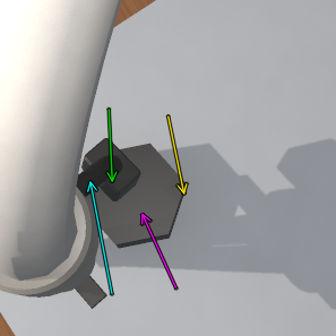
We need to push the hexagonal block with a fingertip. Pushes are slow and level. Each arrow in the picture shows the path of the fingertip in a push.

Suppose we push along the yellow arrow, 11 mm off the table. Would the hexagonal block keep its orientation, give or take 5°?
No.

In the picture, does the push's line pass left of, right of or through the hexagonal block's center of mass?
Right of it

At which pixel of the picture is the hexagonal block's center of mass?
(134, 196)

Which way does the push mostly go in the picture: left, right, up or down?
down
